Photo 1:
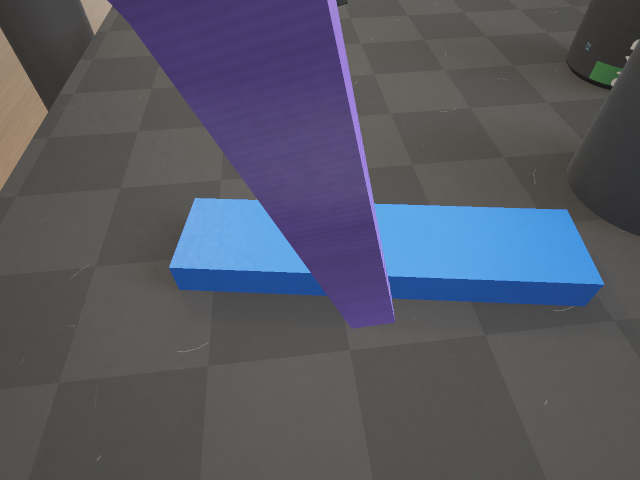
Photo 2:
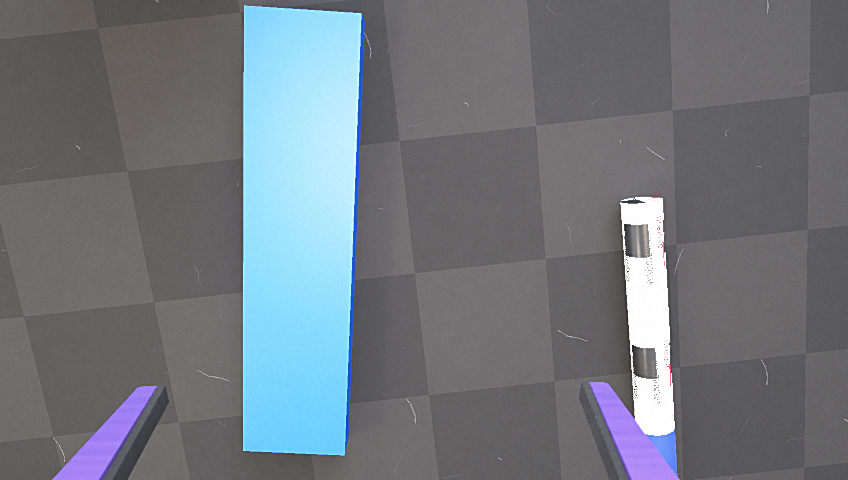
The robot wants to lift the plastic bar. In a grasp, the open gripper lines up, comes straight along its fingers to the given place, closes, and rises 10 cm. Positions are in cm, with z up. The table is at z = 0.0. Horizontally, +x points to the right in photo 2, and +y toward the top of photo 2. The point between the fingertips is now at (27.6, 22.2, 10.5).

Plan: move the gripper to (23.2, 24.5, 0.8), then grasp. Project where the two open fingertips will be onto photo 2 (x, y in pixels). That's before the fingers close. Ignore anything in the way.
(151, 234) and (411, 232)

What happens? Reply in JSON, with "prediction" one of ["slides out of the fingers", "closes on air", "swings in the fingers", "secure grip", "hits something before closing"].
{"prediction": "secure grip"}

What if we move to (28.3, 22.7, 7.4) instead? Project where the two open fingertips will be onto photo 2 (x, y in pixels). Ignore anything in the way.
(233, 330) and (578, 328)

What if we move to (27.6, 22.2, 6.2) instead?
(221, 333) and (543, 330)

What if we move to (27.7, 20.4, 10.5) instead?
(179, 458) and (581, 453)

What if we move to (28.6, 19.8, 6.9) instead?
(252, 413) and (578, 409)

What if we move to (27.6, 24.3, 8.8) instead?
(186, 294) and (566, 292)

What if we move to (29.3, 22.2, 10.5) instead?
(237, 392) and (647, 388)
